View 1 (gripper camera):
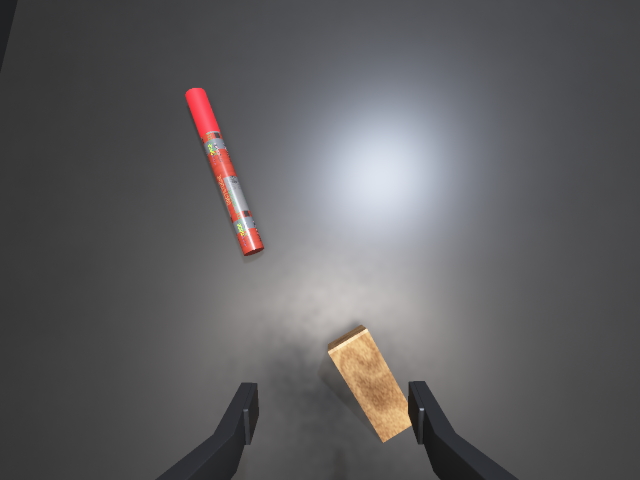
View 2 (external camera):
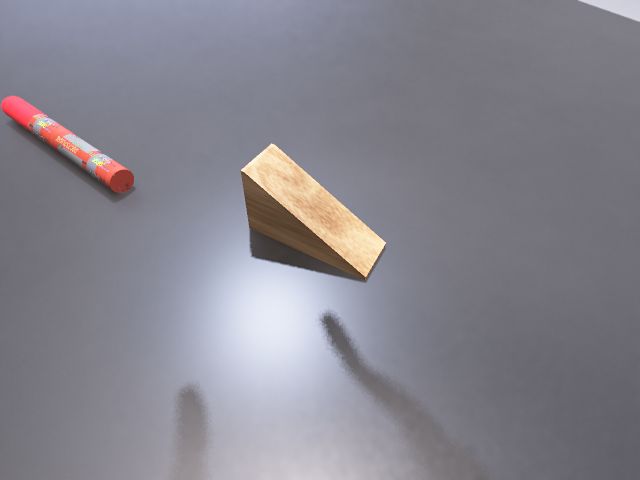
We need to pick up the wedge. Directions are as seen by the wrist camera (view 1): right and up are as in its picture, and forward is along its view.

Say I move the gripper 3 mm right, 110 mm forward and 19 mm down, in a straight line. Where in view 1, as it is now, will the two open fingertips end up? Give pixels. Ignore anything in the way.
(291, 355) and (373, 354)

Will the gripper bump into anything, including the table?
Yes.
